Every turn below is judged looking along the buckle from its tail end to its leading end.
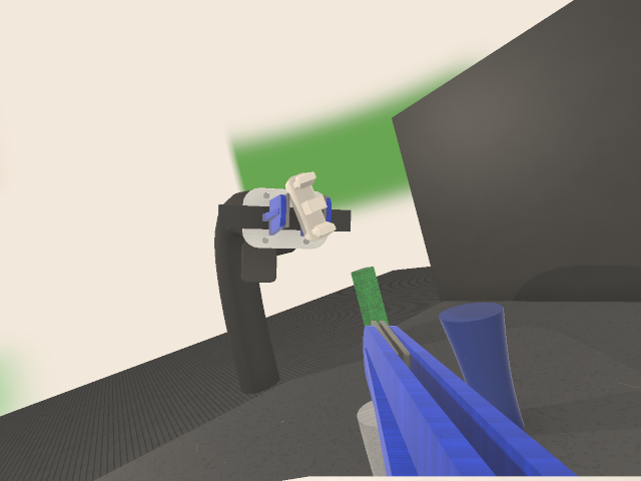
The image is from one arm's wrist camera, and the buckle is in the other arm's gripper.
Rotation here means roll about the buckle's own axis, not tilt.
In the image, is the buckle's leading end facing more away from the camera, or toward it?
Toward
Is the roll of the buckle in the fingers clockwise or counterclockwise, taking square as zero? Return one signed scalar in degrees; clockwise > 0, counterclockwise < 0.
+23
